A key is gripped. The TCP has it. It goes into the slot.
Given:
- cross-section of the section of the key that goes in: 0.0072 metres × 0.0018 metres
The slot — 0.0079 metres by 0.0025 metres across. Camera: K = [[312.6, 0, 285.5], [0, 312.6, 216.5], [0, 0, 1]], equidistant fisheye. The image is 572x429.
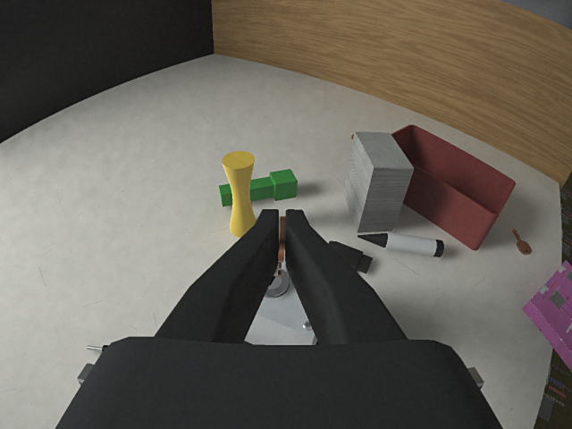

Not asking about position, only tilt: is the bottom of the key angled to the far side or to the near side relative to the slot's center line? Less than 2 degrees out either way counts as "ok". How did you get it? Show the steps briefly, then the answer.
Bottom at [278, 275]
30 mm back along its center line: [281, 242]
If it were straight, that would be at [279, 242]
The difference has a component of 0.2 px to the near side
At about 1.4 px/mm, that's 0.2 / 1.4 = 0.1 mm
Its back end leans asin(0.1 / 30) = 0° that way
Answer: ok
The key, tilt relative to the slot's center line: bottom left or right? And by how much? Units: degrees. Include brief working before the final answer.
Bottom at [278, 275]
30 mm back along its center line: [281, 242]
If it were straight, that would be at [279, 242]
The difference has a component of 1.9 px right
At about 1.88 px/mm, that's 1.9 / 1.88 = 1.0 mm
Its back end leans asin(1.0 / 30) = 2° that way, so its bottom points left
Answer: Left, 2 degrees
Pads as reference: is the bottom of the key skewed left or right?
Left
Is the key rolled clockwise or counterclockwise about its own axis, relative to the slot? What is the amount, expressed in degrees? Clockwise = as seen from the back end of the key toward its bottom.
Counterclockwise, 24 degrees
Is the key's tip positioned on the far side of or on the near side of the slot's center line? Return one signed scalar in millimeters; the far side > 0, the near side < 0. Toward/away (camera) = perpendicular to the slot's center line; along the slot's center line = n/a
-2.2
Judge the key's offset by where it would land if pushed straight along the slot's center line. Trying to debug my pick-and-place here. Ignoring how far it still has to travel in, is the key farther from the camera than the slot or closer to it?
Closer
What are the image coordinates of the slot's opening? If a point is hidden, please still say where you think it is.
[271, 280]
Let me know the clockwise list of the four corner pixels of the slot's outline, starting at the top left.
[272, 275], [275, 276], [270, 285], [266, 284]
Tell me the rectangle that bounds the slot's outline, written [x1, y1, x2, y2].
[266, 275, 275, 285]
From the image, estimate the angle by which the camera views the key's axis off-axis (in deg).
36 degrees
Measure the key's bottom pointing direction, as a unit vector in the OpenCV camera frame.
[-0.06, 0.72, 0.69]
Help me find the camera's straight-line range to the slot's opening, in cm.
19.8 cm
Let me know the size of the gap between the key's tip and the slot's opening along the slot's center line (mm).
8.4 mm
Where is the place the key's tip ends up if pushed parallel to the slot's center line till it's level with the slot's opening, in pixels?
[278, 283]
